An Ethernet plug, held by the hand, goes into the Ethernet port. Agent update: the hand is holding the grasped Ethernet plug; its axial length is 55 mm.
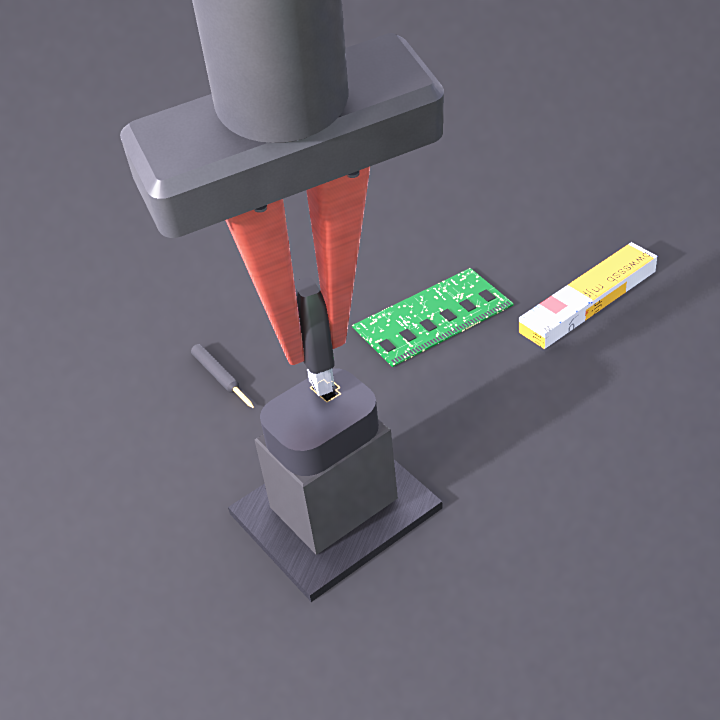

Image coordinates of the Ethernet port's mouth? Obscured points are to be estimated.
(325, 390)

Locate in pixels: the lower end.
(321, 386)

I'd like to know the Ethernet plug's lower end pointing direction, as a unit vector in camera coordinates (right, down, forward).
[0.08, 0.75, 0.65]

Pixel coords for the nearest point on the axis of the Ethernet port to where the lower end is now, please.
(324, 384)

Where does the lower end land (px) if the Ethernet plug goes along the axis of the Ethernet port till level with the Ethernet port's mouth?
(322, 392)

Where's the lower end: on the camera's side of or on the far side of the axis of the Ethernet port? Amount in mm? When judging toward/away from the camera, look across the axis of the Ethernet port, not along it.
camera's side, 0.8 mm

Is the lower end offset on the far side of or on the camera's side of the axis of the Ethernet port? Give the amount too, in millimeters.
camera's side, 0.8 mm

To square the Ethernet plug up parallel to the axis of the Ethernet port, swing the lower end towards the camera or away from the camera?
away

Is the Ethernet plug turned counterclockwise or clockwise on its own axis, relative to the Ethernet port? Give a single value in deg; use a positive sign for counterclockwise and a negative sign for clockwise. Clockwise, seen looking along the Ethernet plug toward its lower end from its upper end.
-14

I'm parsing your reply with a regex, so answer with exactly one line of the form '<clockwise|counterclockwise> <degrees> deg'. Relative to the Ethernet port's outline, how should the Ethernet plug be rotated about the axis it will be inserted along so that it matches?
counterclockwise 14 deg

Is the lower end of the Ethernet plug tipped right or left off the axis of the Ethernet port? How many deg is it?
left, 1°

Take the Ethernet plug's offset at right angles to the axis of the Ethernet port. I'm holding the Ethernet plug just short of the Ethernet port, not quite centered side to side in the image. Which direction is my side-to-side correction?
Rightward.

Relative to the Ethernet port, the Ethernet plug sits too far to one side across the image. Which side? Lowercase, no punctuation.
left

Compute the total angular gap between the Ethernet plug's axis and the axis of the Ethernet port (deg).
2°
